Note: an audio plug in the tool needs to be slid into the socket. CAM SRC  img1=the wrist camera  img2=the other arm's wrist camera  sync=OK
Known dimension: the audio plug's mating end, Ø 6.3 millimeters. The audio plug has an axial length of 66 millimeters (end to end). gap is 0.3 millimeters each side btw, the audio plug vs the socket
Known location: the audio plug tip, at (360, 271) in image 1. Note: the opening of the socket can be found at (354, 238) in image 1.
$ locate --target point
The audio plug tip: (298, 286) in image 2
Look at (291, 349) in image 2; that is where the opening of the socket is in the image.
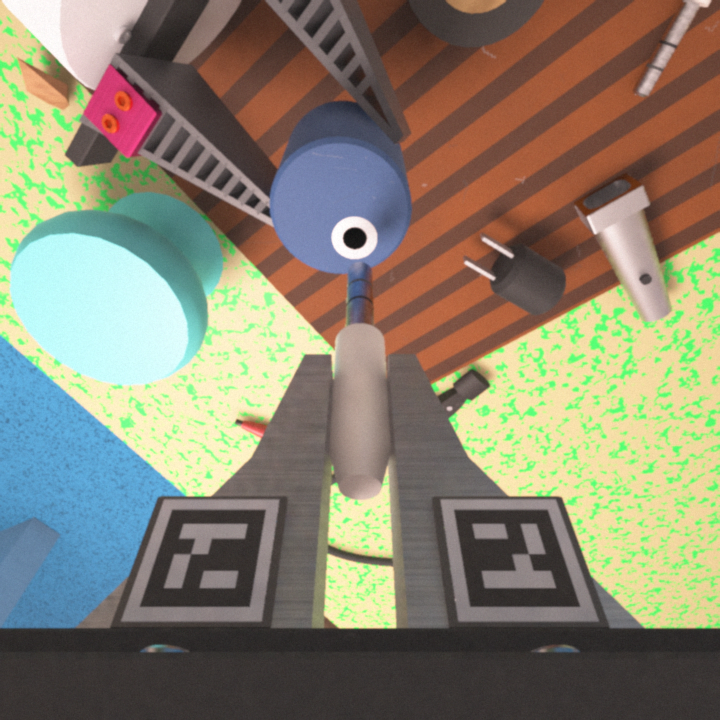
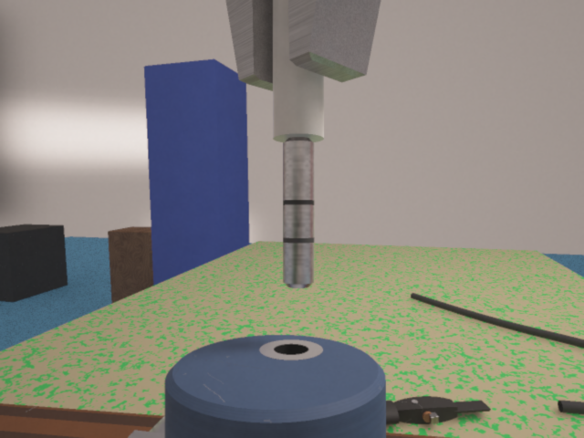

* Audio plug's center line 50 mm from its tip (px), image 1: (360, 411)
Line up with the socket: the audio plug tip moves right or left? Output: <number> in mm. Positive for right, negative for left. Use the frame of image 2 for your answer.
-1.4
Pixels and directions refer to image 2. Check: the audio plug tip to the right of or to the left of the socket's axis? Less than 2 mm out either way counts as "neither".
neither
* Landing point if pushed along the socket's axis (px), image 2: (298, 344)
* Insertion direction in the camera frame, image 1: [0.00, -0.65, 0.76]
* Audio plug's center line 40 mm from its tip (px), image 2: (298, 89)
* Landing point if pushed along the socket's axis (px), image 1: (360, 249)
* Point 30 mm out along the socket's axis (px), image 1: (353, 299)
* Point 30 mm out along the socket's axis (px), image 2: (291, 195)
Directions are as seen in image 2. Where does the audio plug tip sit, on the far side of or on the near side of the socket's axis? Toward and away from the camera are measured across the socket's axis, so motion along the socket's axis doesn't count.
Far side
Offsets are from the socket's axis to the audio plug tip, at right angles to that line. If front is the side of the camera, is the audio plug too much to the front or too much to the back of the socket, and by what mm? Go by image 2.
Too much to the back, 3.4 mm.
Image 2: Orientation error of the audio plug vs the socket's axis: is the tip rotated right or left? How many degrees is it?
0.0°
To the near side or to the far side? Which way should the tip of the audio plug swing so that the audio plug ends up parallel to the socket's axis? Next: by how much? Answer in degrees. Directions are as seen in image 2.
0.0°
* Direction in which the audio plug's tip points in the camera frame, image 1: [0.00, -0.65, 0.76]
